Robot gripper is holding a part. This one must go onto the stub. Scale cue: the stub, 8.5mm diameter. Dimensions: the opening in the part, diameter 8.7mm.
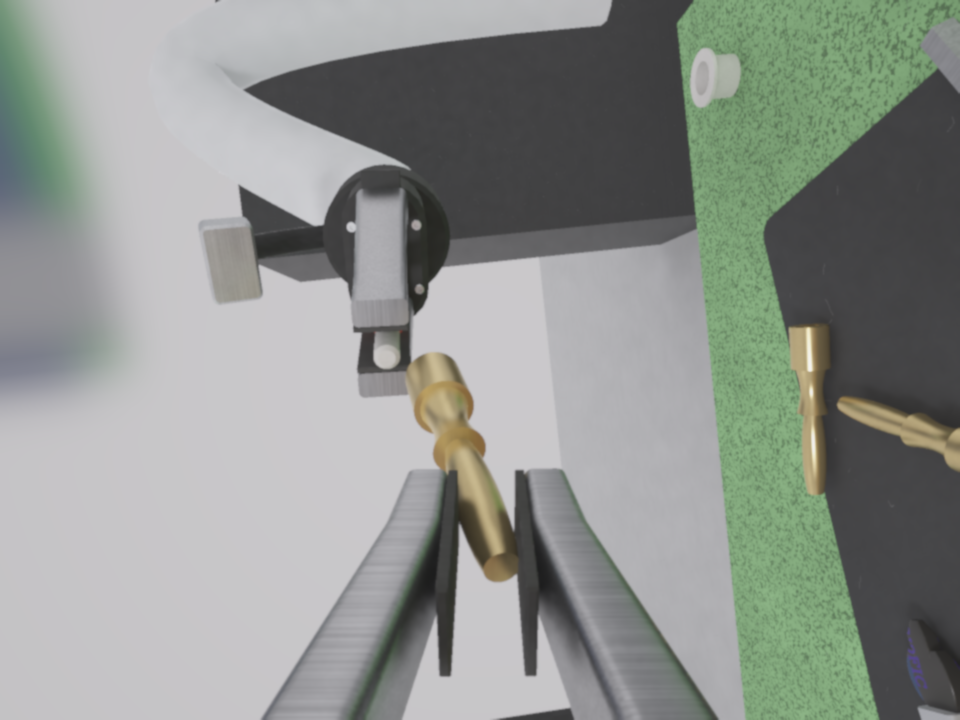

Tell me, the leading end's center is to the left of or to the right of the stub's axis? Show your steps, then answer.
Leading end at (432, 377), stub at (386, 358)
Gap along the axis ≈ 2.4 mm
Pushed straight on, it lands at (432, 373)
Its miss has a component of 44.6 px to the right
Scale that way ≈ 3.06 px/mm
Offset = 44.6 / 3.06 = 14.6 mm
=> right

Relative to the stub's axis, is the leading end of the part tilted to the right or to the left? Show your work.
Leading end at (432, 377)
50 mm back along its center line: (462, 459)
If it were straight, that would be at (444, 461)
The difference has a component of 18.5 px to the right
At about 3.91 px/mm, that's 18.5 / 3.91 = 4.7 mm
Its rear end leans asin(4.7 / 50) = 5° that way, so its leading end points to the left
=> left

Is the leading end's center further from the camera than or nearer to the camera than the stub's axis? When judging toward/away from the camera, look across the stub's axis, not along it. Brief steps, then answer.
Leading end at (432, 377), stub at (386, 358)
Gap along the axis ≈ 2.4 mm
Pushed straight on, it lands at (432, 373)
Its miss has a component of 17.9 px further from the camera
Scale that way ≈ 2.76 px/mm
Offset = 17.9 / 2.76 = 6.5 mm
=> further
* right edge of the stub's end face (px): (395, 358)
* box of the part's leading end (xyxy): [405, 351, 459, 401]
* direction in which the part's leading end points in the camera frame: [-0.22, -0.40, 0.89]
